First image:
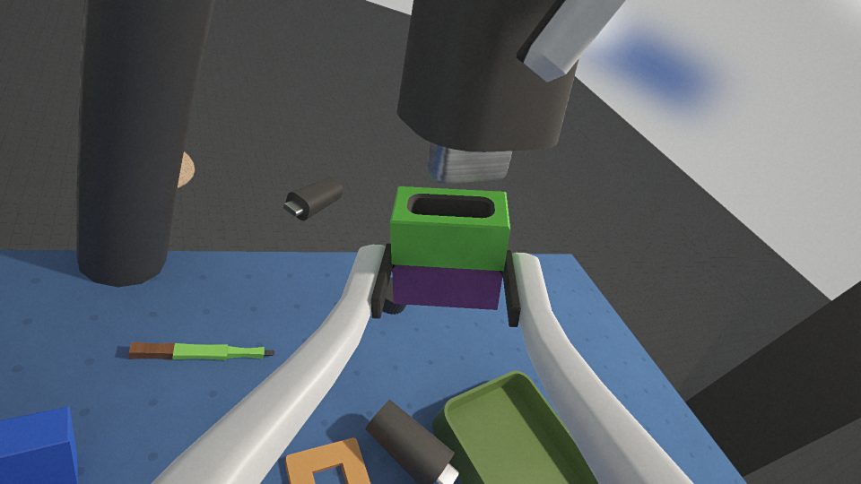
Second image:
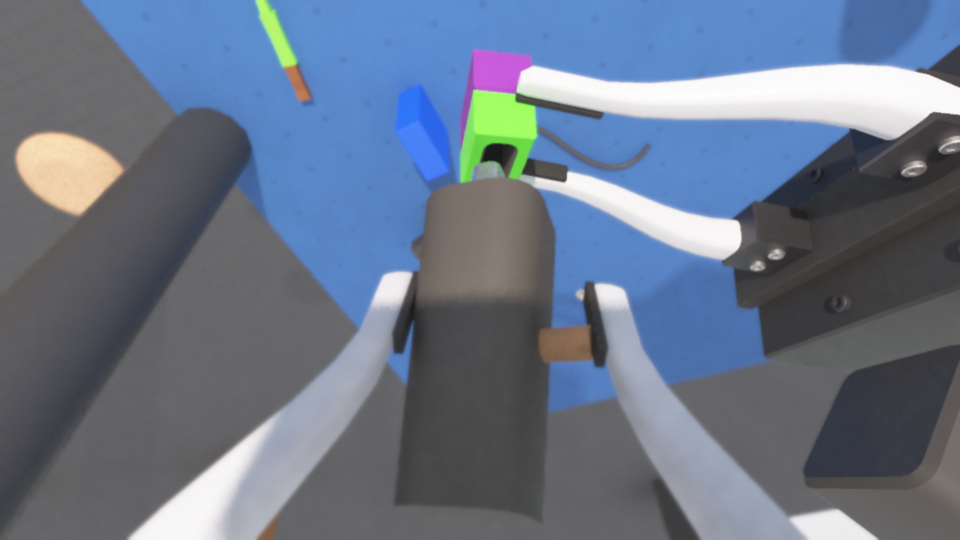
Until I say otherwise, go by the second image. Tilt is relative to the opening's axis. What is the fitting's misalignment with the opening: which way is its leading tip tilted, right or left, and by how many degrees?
Right, 5 degrees

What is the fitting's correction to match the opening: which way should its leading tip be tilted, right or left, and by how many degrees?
Left, 5 degrees

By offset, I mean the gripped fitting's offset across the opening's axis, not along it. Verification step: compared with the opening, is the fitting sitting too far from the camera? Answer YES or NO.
NO

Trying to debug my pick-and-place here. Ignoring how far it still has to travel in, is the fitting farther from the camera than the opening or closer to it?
Closer

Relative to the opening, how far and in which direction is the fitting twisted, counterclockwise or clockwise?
It's twisted 28° counterclockwise.

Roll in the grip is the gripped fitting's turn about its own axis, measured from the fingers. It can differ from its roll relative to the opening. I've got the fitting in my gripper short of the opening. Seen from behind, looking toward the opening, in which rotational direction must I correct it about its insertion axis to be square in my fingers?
Clockwise

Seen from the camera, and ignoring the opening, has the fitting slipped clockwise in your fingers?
No

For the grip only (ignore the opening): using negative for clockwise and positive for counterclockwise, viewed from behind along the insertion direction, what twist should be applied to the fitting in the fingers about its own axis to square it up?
-18°

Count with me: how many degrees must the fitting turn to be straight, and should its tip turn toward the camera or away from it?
8 degrees, toward the camera.
